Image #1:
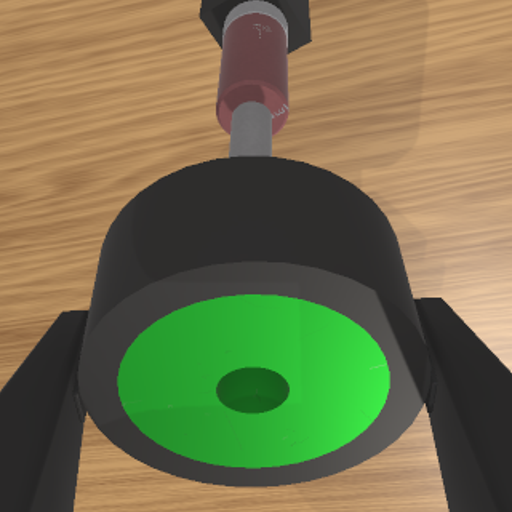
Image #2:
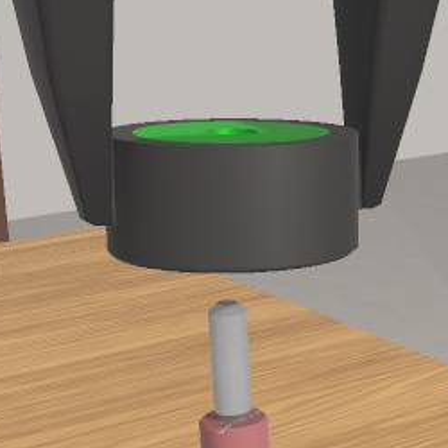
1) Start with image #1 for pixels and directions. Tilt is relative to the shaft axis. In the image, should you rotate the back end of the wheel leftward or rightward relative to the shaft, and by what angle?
Leftward, 3°
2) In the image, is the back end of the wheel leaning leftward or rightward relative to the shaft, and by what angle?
Rightward, 3°
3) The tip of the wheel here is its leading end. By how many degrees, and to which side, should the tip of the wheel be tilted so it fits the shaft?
3° to the right
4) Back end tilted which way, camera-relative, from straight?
Toward the camera.
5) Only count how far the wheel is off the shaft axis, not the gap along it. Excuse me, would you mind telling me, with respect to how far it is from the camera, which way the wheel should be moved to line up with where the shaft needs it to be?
Nearer the camera
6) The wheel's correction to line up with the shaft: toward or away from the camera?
Toward
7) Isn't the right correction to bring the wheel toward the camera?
Yes
